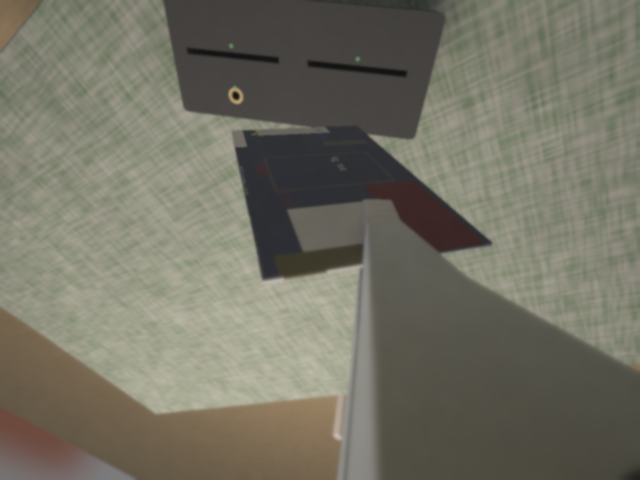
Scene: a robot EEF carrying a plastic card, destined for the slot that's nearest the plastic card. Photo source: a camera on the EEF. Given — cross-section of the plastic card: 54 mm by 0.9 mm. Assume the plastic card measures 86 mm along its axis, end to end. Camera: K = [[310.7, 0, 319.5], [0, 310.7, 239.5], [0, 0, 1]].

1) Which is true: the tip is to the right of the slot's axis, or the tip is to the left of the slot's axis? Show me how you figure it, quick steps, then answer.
Tip at (297, 128), slot at (356, 68)
Gap along the axis ≈ 68.8 mm
Pushed straight in, it lands at (323, 93)
Its miss has a component of 31.8 px to the left
Scale that way ≈ 1.72 px/mm
Offset = 31.8 / 1.72 = 18.5 mm
So: Left
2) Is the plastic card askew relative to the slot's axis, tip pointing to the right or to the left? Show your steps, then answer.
Tip at (297, 128)
50 mm back along its center line: (335, 183)
If it were straight, that would be at (258, 181)
The difference has a component of 73.2 px to the right
At about 3.29 px/mm, that's 73.2 / 3.29 = 22.2 mm
Its back end leans asin(22.2 / 50) = 26° that way, so its tip points to the left
So: Left
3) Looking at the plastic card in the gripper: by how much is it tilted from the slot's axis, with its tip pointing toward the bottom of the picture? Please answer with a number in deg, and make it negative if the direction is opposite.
-2
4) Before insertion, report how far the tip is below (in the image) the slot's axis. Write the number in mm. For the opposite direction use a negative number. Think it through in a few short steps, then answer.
Tip at (297, 128), slot at (356, 68)
Gap along the axis ≈ 68.8 mm
Pushed straight in, it lands at (323, 93)
Its miss has a component of 25.8 px toward the bottom of the picture
Scale that way ≈ 1.92 px/mm
Offset = 25.8 / 1.92 = 13.4 mm
So: 13.4
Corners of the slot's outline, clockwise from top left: (307, 60), (407, 70), (406, 77), (307, 66)
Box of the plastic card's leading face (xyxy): [234, 125, 353, 132]
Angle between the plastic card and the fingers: 15 degrees
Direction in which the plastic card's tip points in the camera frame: [-0.28, -0.60, 0.75]
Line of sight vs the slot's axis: 9 degrees
